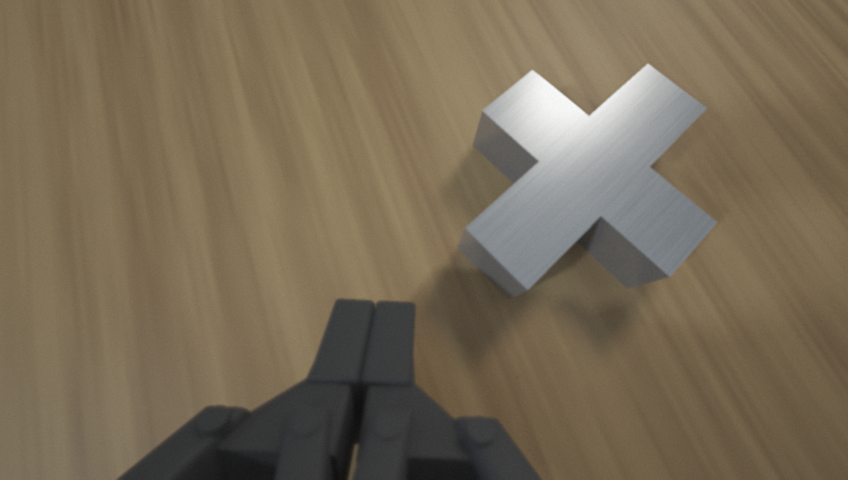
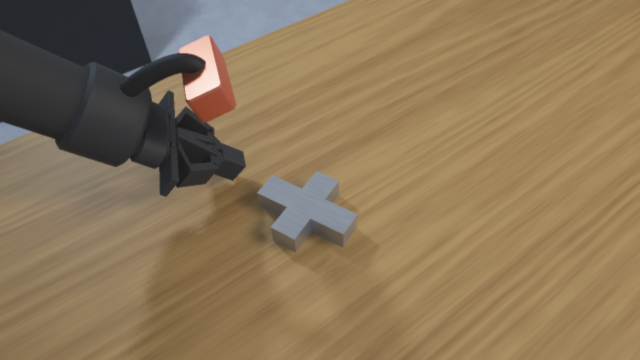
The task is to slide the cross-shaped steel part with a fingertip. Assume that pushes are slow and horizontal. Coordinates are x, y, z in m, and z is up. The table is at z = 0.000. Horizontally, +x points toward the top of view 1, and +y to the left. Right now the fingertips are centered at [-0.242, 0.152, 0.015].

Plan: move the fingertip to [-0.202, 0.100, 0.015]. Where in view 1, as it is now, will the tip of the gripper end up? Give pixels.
[556, 193]

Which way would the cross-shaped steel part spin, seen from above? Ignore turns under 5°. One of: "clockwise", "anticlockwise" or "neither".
neither

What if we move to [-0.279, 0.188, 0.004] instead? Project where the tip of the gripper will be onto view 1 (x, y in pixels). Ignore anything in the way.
[237, 477]

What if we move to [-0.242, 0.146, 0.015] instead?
[400, 331]

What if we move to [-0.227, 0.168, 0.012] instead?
[322, 277]

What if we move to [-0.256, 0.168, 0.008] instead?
[320, 384]
